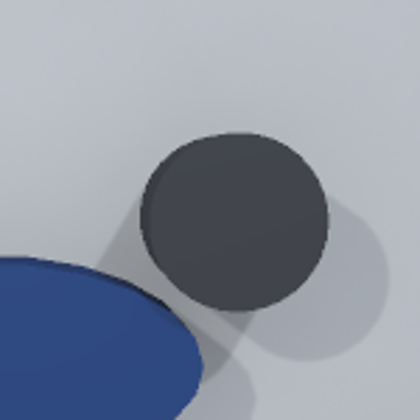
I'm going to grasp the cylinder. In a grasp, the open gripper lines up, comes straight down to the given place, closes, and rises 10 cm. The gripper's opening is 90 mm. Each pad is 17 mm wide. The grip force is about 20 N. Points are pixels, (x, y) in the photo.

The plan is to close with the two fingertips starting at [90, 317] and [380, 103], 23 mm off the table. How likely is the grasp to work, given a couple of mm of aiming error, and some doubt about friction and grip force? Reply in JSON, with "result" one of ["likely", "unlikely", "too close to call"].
{"result": "too close to call"}
